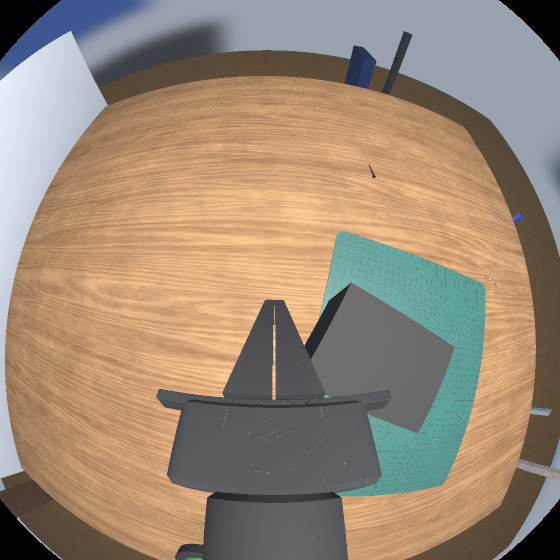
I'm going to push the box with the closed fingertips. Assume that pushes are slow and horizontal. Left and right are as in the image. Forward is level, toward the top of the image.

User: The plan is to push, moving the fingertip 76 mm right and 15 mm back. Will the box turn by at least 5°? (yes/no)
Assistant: yes
